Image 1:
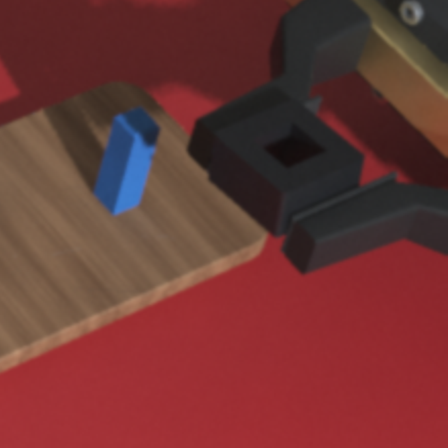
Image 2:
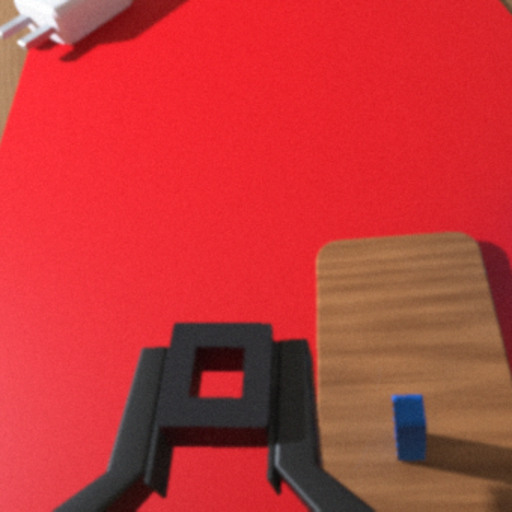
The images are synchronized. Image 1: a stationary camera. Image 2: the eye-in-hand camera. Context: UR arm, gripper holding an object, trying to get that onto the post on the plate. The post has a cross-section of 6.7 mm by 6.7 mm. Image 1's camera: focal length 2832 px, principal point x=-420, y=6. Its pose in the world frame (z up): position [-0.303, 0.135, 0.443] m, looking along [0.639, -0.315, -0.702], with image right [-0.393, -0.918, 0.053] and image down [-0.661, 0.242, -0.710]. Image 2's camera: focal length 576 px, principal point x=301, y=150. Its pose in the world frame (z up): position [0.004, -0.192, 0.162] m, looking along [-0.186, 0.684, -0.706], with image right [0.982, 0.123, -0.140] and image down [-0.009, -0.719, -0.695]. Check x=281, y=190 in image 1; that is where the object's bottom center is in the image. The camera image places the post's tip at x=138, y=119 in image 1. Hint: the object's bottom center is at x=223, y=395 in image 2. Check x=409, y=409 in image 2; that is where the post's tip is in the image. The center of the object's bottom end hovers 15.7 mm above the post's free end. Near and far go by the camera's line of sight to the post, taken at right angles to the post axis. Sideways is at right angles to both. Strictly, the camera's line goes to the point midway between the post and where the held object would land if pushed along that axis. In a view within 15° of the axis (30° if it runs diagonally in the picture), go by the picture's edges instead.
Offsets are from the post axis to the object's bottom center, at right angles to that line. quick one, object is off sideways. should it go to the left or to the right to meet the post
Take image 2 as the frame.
to the right

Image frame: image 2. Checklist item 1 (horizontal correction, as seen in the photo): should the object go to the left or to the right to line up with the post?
Right

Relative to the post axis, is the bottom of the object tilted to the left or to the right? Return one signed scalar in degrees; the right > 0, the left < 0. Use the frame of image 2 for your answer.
-8

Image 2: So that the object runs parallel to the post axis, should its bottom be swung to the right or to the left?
Right

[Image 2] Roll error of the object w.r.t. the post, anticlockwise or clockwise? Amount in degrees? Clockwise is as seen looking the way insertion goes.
0°
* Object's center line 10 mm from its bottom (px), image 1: x=288, y=151
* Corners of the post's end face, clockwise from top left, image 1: x=119, y=115, x=140, y=107, x=157, y=124, x=136, y=133
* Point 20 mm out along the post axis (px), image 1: x=157, y=50
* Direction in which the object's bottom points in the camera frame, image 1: [0.02, 0.79, 0.61]
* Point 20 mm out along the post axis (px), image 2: x=408, y=370
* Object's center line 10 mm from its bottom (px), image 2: x=218, y=374
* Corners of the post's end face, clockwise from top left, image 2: x=395, y=397, x=419, y=396, x=423, y=421, x=398, y=422
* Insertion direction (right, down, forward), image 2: [0.14, 0.69, 0.71]
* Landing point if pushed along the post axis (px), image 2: x=239, y=422
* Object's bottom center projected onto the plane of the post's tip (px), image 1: x=263, y=244
